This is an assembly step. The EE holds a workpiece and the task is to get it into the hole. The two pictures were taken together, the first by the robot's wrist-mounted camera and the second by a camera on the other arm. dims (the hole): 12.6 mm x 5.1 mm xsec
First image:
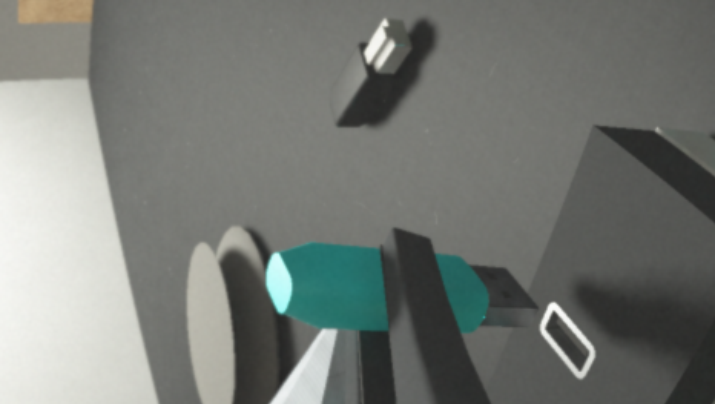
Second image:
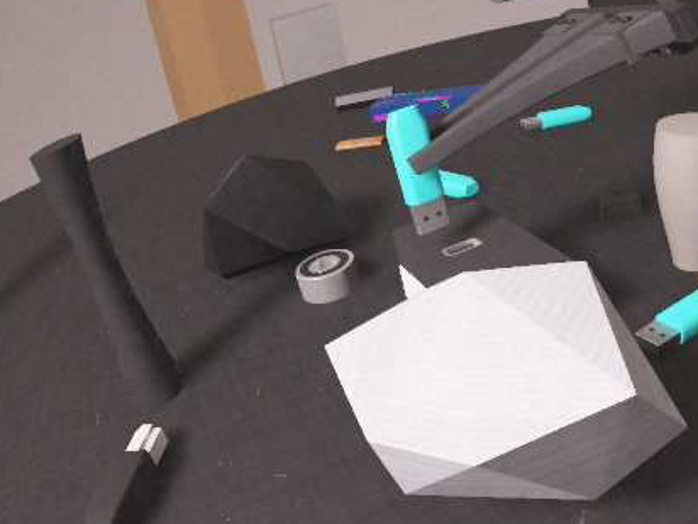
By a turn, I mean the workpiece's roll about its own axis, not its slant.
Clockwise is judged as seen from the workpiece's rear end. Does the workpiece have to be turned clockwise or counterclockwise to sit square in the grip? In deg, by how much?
clockwise, 5 degrees
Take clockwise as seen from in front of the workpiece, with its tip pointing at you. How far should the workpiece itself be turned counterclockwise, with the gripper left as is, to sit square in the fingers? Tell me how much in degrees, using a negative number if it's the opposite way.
5
